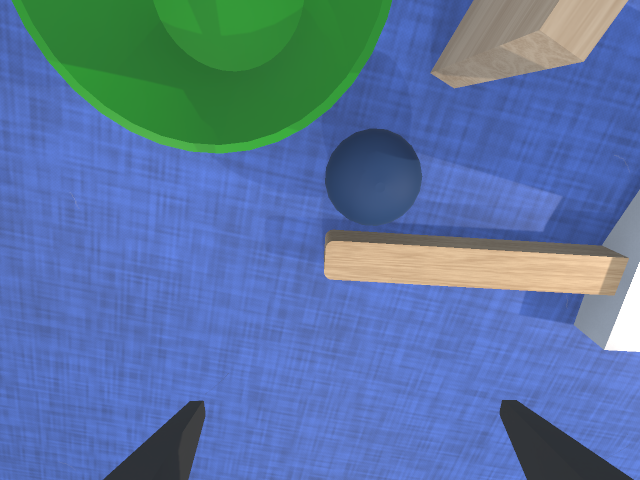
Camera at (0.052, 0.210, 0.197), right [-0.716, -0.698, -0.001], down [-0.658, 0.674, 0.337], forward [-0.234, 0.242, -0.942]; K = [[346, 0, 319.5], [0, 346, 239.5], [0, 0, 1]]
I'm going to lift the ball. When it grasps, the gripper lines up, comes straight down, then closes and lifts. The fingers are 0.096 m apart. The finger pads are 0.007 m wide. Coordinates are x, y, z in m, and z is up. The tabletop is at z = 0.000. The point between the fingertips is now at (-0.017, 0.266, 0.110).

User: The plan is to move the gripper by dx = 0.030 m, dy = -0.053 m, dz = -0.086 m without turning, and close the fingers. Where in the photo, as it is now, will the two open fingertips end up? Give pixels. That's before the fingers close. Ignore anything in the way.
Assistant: (276, 179) and (467, 178)

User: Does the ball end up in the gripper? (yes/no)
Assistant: yes
